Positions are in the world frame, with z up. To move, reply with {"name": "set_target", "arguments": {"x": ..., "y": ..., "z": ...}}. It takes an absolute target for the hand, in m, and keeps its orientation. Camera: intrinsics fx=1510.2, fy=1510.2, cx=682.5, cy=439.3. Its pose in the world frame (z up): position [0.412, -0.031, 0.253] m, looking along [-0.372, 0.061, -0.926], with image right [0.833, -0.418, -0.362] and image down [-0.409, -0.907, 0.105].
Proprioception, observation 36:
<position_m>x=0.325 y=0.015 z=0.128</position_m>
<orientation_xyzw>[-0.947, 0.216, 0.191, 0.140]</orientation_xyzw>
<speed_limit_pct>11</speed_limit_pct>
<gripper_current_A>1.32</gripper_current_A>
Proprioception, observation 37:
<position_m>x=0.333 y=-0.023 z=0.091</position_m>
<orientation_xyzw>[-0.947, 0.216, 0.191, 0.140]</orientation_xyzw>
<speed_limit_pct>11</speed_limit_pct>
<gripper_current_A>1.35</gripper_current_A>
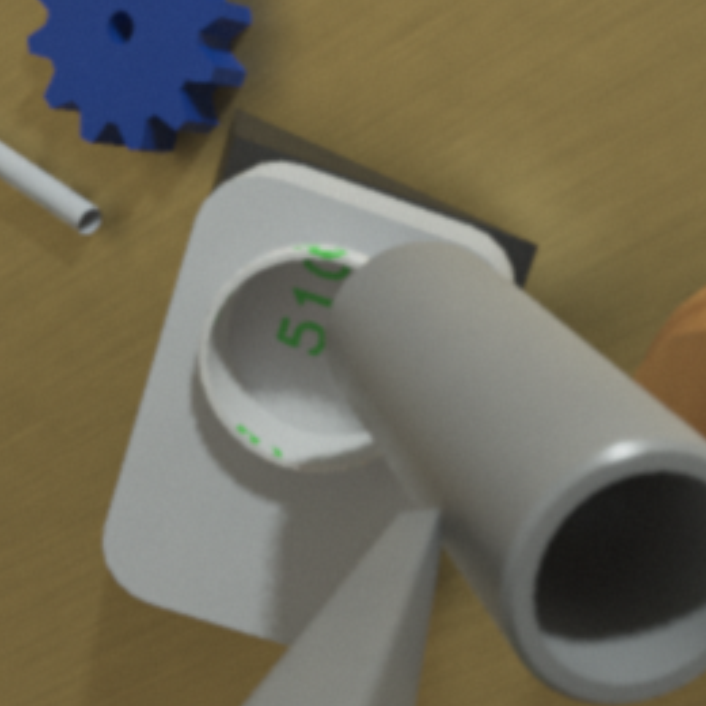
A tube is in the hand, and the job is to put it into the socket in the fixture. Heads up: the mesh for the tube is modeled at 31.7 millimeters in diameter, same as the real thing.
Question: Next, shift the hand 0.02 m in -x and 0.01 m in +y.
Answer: {"name": "set_target", "arguments": {"x": 0.313, "y": -0.013, "z": 0.091}}
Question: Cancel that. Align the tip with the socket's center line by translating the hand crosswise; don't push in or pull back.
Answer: {"name": "set_target", "arguments": {"x": 0.313, "y": -0.021, "z": 0.098}}
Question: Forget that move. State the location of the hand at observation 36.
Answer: x=0.325 y=0.015 z=0.128
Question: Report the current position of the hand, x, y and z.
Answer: x=0.333 y=-0.023 z=0.091
